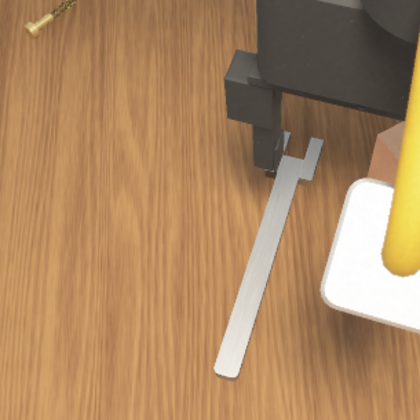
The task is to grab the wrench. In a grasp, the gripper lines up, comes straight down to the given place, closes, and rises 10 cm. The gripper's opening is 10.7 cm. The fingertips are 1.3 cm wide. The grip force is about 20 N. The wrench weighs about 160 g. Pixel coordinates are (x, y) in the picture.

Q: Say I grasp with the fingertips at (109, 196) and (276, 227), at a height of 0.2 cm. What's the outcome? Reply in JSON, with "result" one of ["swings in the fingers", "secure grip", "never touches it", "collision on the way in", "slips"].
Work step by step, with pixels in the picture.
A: Way in: a finger hits the wrench at (286, 217).
Answer: {"result": "collision on the way in"}
